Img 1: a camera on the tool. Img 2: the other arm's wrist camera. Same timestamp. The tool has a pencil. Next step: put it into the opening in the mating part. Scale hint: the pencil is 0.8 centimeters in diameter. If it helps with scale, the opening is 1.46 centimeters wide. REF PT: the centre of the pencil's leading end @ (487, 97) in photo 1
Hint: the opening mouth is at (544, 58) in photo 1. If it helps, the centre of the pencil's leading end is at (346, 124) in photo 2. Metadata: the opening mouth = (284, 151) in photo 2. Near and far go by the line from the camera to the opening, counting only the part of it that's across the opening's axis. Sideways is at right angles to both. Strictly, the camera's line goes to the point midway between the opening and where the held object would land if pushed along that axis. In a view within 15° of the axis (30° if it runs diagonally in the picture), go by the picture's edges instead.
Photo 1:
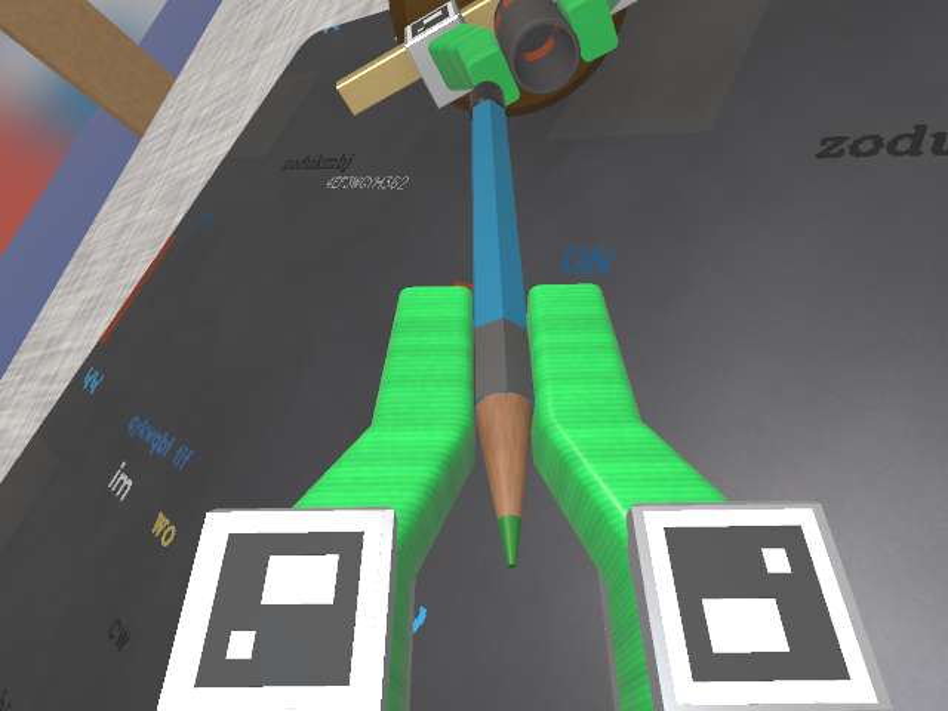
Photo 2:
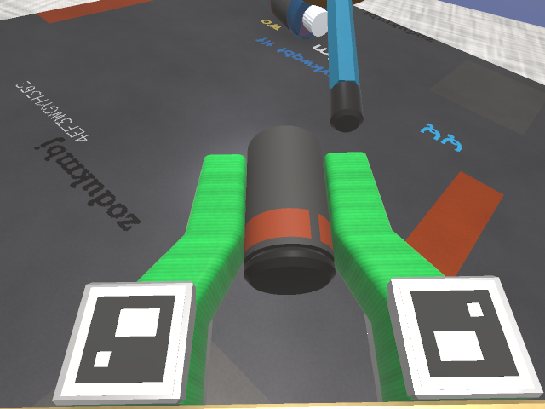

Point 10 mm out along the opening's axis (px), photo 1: (552, 73)
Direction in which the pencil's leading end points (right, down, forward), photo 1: [0.00, -0.69, 0.72]
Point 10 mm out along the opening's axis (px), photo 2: (282, 120)
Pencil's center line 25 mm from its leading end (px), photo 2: (342, 57)
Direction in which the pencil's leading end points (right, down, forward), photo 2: [-0.06, 0.86, -0.51]
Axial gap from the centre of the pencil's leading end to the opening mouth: 7 mm
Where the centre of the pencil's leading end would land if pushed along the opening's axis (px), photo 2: (350, 146)
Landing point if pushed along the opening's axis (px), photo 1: (483, 85)
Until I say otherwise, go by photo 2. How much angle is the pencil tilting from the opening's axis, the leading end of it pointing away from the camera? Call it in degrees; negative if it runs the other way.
1
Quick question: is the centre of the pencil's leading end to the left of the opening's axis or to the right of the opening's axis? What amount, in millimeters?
15 mm right
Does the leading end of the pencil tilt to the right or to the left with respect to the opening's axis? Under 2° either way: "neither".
Left
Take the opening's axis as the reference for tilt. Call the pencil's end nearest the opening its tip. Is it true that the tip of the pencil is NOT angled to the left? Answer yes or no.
no
